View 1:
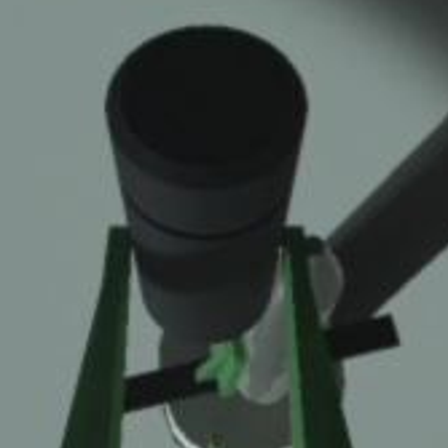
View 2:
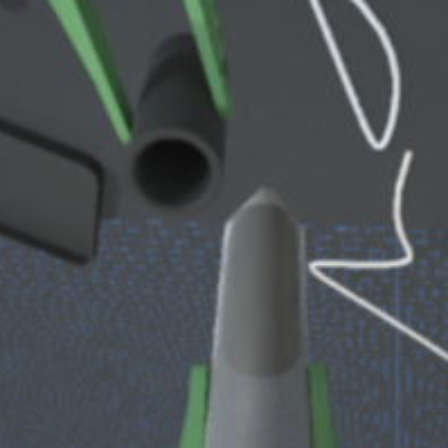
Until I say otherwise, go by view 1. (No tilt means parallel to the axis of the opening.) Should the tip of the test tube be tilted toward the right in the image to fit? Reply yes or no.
no
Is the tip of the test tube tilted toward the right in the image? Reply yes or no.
yes
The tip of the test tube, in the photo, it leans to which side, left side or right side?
right
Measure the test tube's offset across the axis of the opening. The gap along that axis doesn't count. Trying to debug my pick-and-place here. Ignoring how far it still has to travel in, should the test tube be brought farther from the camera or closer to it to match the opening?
Closer
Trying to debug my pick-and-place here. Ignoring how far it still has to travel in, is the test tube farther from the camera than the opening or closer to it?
Farther
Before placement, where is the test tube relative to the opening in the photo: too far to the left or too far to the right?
It's too far to the right.
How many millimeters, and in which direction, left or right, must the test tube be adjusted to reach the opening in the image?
18 mm, left
